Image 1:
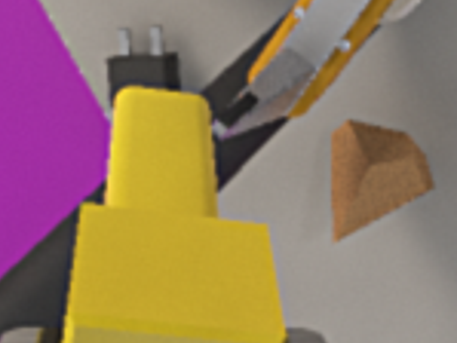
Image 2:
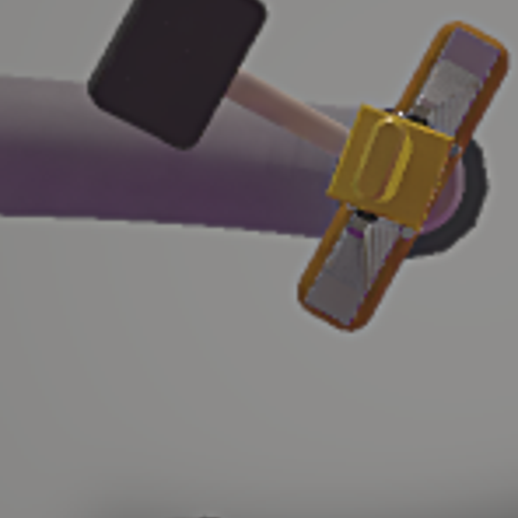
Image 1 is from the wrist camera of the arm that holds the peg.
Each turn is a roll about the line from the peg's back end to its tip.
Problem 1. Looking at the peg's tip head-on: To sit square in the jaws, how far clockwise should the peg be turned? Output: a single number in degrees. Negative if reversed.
8
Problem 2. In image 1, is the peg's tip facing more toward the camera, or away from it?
Away
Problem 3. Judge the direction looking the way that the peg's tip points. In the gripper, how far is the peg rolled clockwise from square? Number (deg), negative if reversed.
8
